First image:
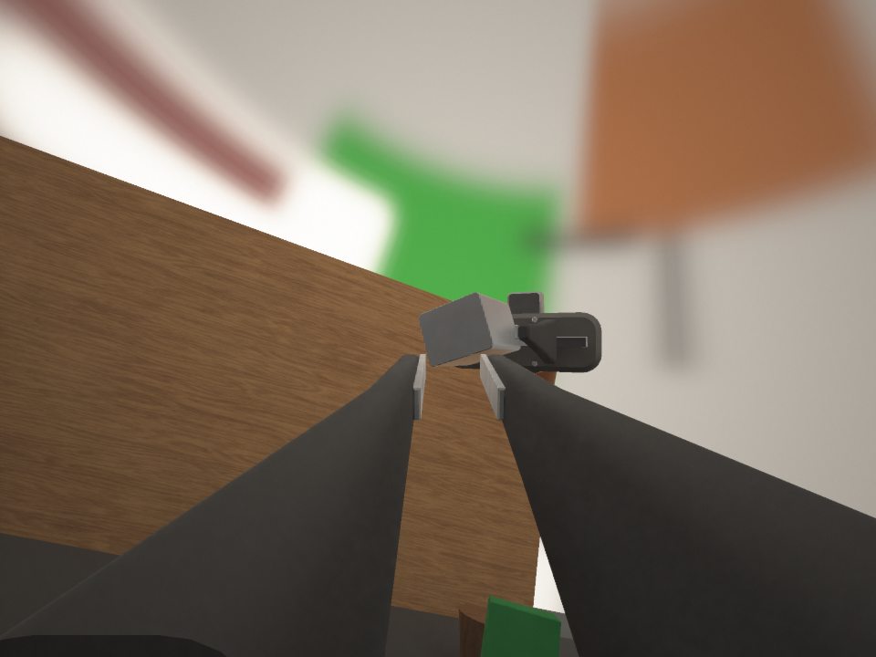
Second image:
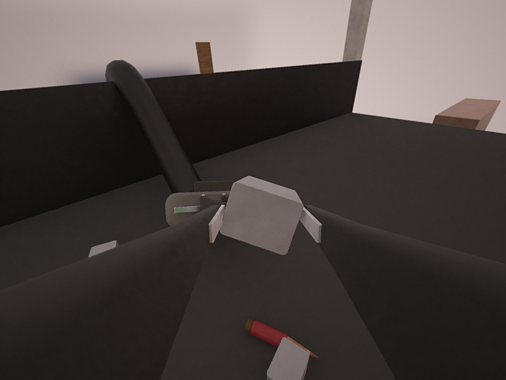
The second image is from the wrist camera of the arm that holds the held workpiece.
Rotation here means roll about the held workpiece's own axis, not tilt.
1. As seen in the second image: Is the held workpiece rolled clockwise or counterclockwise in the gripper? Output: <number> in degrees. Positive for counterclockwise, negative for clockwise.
-17

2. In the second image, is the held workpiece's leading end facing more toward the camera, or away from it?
away

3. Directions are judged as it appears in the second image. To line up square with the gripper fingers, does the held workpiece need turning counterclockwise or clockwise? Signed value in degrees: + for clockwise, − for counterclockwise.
-17

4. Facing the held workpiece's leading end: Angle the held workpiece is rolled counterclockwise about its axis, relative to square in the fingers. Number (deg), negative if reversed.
17

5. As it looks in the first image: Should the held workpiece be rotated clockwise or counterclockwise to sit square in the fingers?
clockwise
